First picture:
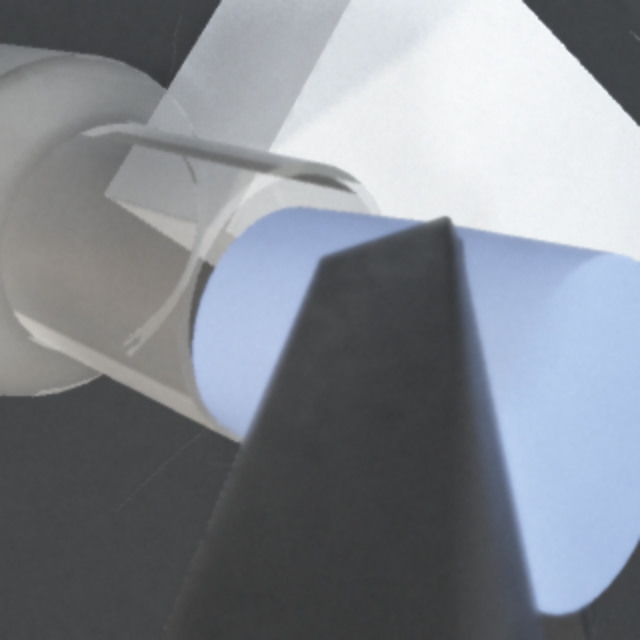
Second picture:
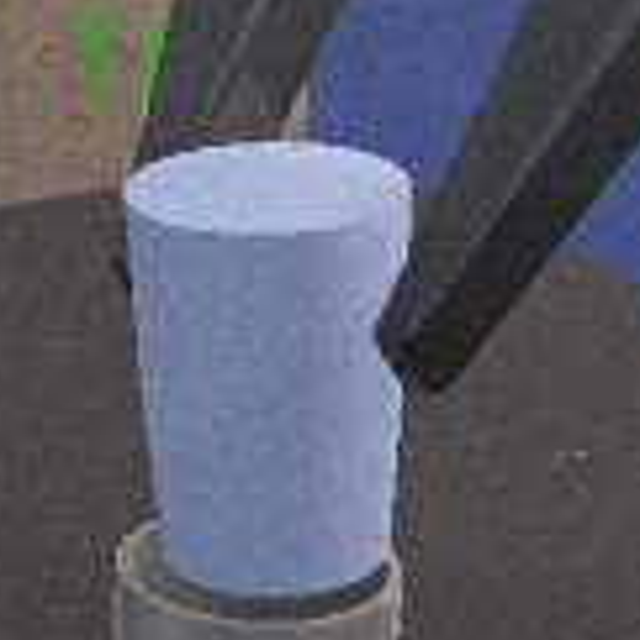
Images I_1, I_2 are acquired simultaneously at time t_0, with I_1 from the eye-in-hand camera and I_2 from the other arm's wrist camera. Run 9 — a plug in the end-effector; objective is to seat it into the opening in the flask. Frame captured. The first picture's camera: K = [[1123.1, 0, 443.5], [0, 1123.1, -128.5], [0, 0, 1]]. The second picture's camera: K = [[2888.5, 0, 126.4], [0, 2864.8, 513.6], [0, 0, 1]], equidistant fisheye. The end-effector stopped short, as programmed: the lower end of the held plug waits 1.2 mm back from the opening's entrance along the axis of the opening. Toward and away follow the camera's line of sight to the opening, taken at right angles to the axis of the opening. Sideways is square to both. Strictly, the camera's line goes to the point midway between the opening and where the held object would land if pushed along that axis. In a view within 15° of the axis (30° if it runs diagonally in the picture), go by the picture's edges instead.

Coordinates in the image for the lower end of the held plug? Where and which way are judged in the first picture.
[281, 318]
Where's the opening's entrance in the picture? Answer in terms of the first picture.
[294, 299]
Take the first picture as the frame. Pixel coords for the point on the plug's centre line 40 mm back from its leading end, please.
[556, 412]
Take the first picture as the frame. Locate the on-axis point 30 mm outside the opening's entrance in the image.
[473, 361]
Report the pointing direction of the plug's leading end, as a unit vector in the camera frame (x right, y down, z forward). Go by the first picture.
[-0.76, 0.03, 0.64]
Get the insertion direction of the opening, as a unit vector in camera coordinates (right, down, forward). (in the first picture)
[-0.71, 0.05, 0.70]
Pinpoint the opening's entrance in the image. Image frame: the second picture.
[259, 564]
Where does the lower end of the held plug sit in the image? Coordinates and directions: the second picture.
[276, 546]
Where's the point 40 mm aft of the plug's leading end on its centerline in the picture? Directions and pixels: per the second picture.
[267, 224]
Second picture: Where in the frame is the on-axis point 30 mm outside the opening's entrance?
[273, 322]
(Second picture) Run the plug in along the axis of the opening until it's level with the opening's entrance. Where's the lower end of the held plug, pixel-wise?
[275, 555]
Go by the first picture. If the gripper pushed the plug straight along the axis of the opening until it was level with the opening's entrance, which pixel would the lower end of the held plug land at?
[275, 316]
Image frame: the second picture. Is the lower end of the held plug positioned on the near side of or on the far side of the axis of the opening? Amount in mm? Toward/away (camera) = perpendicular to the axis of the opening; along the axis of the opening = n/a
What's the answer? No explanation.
Far side, 3 mm
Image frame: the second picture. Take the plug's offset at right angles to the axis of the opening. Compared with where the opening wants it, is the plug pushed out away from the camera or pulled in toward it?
Pushed out
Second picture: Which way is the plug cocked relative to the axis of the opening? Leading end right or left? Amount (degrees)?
Right, 4.3°
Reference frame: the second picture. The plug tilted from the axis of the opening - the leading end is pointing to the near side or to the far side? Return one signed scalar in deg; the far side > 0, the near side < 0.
1.2
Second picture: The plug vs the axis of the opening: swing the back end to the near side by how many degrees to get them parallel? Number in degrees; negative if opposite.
-1.2
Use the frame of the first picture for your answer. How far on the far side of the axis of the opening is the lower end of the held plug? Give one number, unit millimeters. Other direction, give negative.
-2
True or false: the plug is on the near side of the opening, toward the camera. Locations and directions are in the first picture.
True
